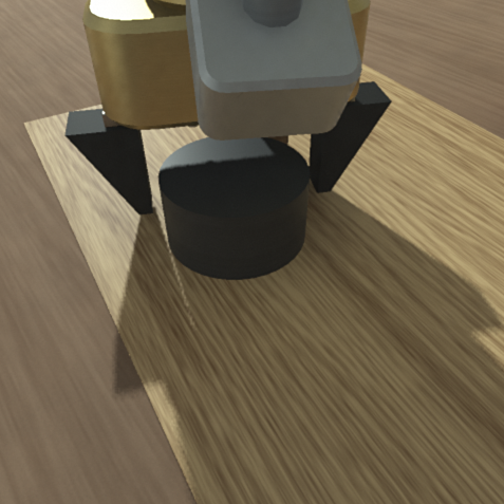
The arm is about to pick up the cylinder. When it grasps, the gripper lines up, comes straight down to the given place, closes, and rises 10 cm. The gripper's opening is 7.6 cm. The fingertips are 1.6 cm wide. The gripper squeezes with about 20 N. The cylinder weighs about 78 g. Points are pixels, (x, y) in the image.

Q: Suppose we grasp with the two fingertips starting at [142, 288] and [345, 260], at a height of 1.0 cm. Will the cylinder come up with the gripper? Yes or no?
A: No
